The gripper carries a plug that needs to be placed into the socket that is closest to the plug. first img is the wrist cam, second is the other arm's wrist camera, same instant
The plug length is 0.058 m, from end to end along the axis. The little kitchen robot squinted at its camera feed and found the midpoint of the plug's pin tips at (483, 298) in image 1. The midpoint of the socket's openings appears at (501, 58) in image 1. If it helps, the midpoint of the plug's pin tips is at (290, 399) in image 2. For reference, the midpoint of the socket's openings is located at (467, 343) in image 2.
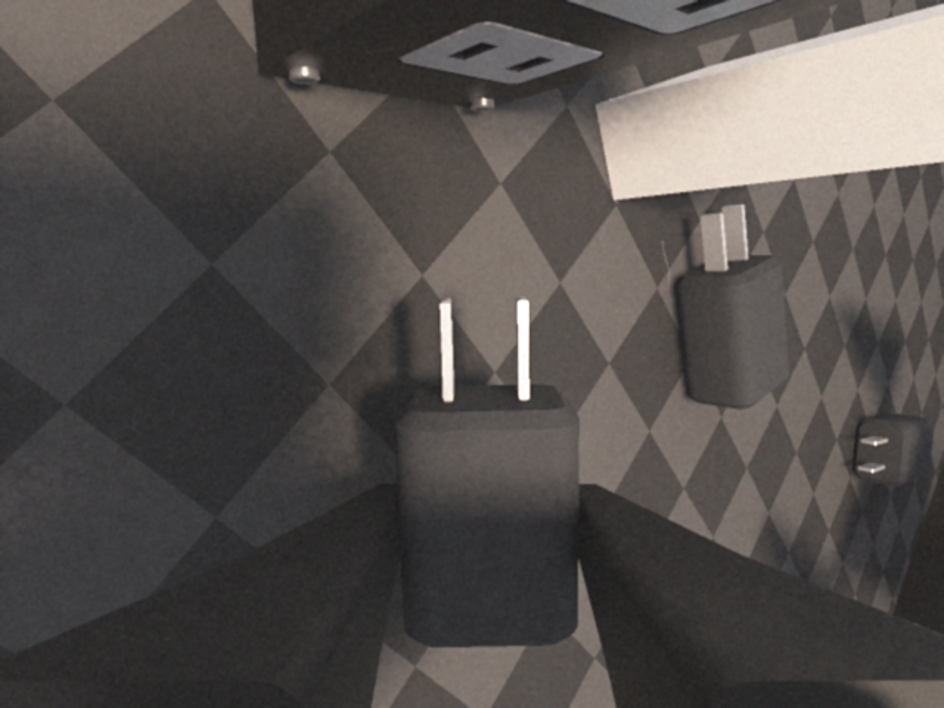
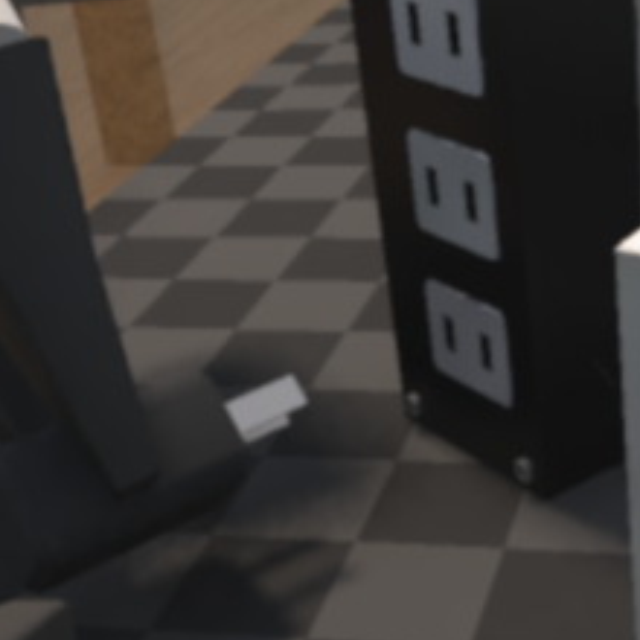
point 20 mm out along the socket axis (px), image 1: (505, 184)
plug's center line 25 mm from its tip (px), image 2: (176, 451)
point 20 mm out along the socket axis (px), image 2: (388, 376)
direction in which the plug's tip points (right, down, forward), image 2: [0.75, -0.37, 0.55]
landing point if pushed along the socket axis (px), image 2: (449, 333)
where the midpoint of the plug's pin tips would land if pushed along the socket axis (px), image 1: (474, 51)
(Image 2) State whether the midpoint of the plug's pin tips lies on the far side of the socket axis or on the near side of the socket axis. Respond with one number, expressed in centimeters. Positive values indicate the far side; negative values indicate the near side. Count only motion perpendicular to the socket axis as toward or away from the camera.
0.51
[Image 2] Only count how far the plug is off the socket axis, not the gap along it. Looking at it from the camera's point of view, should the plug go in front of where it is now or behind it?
front
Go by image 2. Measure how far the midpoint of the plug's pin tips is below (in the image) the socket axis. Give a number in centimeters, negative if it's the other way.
-0.34
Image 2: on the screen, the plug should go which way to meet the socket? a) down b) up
a
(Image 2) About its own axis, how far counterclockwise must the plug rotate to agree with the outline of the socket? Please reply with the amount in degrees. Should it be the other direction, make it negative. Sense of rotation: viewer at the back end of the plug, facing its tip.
-41
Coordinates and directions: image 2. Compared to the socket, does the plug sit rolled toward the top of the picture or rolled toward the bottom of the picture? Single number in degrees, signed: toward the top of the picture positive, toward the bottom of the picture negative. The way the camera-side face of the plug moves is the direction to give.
41
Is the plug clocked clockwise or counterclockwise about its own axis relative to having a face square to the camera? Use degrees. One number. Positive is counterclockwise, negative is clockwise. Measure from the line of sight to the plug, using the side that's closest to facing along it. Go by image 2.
10
